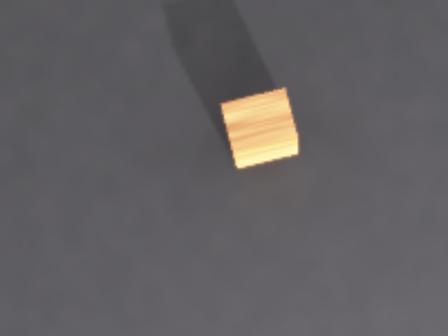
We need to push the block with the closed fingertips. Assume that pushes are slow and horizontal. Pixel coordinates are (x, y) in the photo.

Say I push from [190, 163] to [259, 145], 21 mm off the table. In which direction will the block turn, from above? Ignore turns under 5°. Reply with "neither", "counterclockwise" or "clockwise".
counterclockwise
